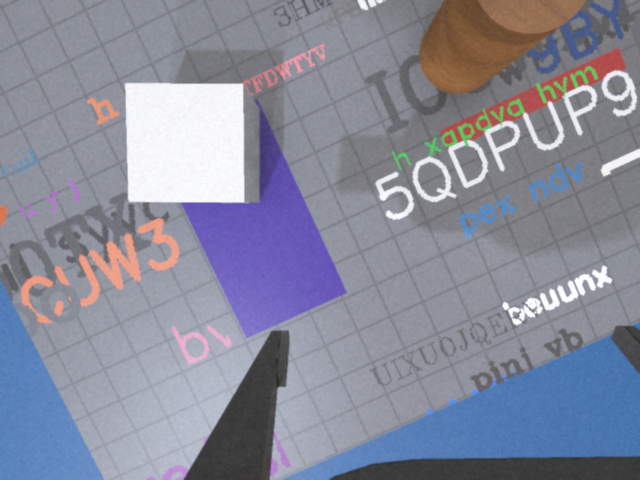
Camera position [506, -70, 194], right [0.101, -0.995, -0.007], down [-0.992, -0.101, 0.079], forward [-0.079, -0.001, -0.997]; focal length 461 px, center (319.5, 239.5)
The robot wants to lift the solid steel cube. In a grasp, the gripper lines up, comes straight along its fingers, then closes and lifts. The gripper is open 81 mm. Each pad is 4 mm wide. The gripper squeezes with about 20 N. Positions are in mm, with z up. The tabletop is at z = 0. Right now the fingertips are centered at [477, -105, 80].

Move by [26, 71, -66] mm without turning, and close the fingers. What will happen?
It slips out as the fingers close.

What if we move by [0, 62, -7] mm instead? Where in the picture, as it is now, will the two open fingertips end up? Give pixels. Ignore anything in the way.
[60, 304] and [363, 300]

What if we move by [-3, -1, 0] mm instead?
[292, 347] and [614, 343]
